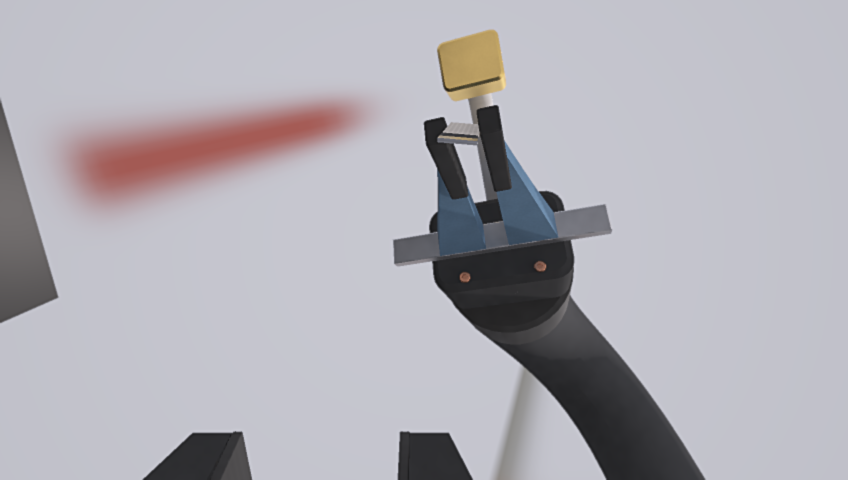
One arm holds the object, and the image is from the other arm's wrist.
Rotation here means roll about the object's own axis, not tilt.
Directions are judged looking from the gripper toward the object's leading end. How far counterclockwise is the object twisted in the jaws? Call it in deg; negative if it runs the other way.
17
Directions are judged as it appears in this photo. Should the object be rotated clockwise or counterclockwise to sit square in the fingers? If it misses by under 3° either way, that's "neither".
Counterclockwise
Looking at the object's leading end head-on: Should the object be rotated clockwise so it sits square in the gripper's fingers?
No
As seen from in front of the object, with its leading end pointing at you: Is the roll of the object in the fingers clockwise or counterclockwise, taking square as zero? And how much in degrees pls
Clockwise, 17°
